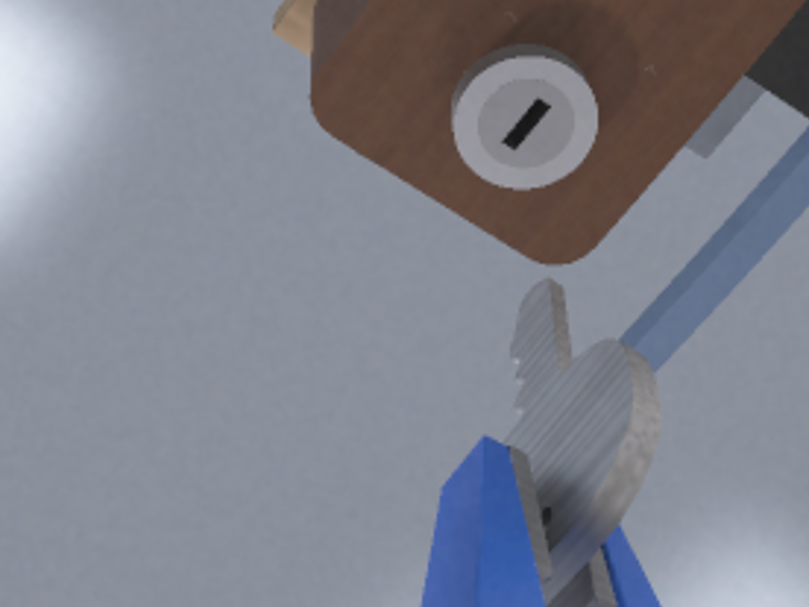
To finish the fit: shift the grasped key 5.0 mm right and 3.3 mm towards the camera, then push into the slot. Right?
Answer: No. Tilt the grasped key's tail end 3 deg right and 10 deg away from the camera, pivoting on its leading end. Then make that move, and slide it straight in.
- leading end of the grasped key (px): (534, 297)
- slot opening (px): (526, 124)
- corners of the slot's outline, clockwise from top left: (537, 97), (551, 106), (515, 150), (501, 141)
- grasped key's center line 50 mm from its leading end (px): (551, 527)
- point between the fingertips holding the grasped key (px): (525, 490)
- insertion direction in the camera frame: [-0.02, -0.42, 0.91]
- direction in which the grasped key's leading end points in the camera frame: [0.09, -0.27, 0.96]
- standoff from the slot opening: 38.8 mm
